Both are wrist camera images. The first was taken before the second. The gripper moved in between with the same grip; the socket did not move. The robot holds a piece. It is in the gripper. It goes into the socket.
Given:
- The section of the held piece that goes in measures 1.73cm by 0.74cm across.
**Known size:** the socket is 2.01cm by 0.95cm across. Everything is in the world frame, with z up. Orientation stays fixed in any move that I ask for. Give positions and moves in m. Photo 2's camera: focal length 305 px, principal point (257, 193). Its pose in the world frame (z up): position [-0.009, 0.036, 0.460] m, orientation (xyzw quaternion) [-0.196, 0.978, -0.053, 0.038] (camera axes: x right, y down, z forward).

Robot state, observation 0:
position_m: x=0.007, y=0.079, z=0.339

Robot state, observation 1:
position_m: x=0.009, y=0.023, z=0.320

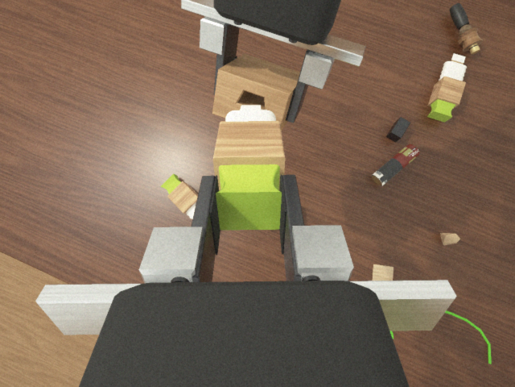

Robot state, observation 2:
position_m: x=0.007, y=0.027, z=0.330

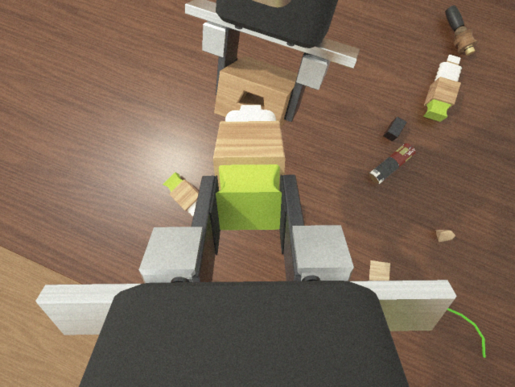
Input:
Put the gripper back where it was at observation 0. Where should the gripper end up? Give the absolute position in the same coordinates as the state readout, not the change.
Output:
x=0.007, y=0.079, z=0.339

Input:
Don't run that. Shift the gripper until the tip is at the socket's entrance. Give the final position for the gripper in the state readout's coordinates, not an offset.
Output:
x=0.011, y=0.017, z=0.320
